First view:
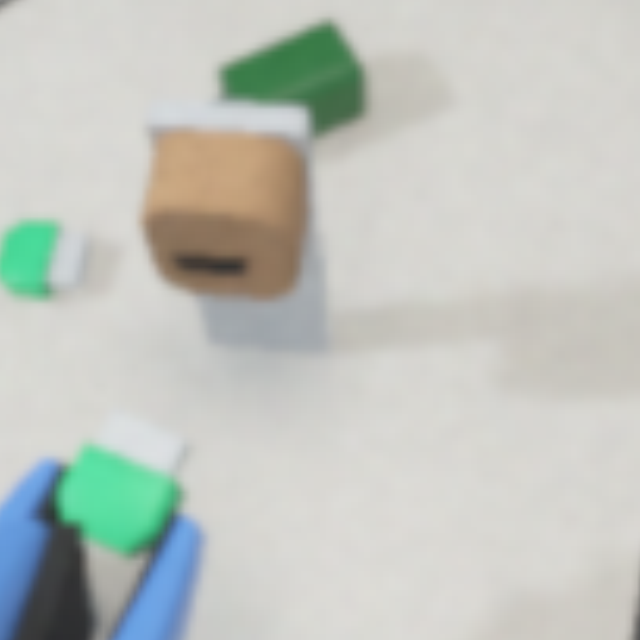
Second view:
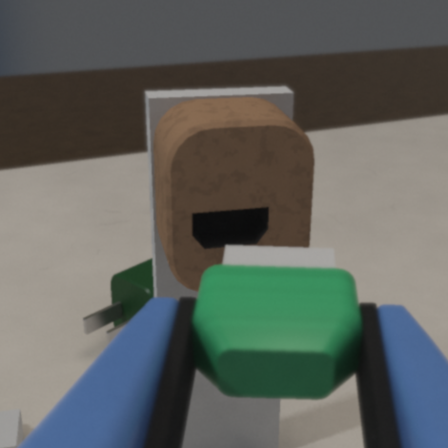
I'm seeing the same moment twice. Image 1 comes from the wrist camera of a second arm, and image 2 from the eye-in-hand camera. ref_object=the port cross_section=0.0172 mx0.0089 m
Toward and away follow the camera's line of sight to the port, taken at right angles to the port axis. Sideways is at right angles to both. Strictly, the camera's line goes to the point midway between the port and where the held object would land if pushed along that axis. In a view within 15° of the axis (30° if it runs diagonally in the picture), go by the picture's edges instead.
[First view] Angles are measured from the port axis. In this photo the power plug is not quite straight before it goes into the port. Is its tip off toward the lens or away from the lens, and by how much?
Toward the lens, 8°
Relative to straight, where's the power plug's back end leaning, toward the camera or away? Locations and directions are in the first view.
It's leaning away from the camera.
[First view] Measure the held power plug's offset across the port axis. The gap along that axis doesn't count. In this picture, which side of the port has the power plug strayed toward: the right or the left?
It has strayed toward the left.
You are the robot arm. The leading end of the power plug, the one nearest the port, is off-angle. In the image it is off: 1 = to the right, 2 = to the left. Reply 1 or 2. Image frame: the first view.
1
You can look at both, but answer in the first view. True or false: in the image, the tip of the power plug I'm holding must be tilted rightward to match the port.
False
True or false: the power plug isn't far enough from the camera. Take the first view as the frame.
True
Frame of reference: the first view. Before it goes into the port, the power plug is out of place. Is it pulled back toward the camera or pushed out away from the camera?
Pulled back
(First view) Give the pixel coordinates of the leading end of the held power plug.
(154, 430)
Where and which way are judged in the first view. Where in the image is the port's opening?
(210, 265)
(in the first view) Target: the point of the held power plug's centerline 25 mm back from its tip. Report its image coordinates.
(99, 541)
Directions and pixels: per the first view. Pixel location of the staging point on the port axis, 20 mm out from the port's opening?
(195, 347)
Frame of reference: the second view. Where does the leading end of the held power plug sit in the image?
(279, 269)
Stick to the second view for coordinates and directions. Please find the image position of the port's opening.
(230, 228)
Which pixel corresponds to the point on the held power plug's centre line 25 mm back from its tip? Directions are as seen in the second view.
(275, 373)
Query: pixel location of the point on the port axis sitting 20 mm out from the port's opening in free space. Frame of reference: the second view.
(253, 270)
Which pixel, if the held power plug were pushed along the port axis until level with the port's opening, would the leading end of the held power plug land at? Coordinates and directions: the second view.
(219, 172)
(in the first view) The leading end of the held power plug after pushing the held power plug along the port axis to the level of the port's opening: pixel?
(190, 234)
